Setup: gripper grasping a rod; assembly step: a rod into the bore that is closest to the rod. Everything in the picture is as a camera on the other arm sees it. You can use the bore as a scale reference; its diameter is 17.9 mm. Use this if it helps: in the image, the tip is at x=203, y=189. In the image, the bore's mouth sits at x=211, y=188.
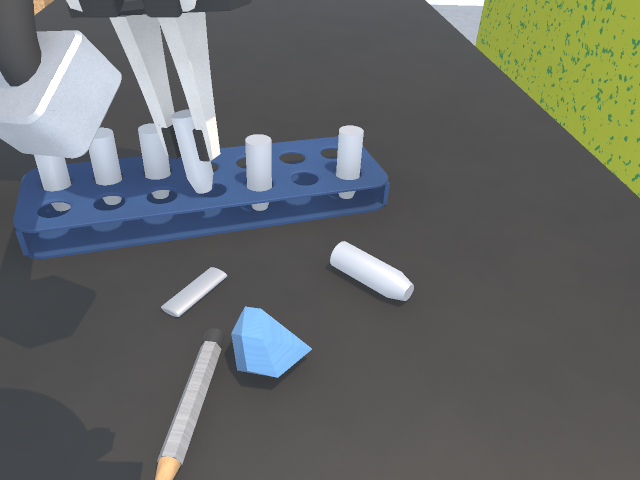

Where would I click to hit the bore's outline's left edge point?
x=196, y=189
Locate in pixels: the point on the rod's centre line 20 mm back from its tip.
x=196, y=159
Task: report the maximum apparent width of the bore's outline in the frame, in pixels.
30
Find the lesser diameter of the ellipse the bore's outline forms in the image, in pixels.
15
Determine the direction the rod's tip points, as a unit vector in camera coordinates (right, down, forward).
[0.11, 0.85, 0.52]
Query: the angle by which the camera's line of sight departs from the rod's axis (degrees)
66
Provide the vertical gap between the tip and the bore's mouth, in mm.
3.0
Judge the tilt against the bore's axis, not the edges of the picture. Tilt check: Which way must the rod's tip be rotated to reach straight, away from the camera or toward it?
The tip must be rotated 6° away from the camera.
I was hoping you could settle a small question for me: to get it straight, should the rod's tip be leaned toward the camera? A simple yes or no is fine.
No
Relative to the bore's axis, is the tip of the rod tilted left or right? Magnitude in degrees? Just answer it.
8 deg right
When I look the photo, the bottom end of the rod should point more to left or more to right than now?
left
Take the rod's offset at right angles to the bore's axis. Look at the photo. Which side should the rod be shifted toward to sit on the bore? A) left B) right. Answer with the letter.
B
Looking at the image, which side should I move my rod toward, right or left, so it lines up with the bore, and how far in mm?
Right, 4.8 mm
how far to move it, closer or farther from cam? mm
farther, 5.8 mm
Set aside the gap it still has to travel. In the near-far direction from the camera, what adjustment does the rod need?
Move it farther from the camera.
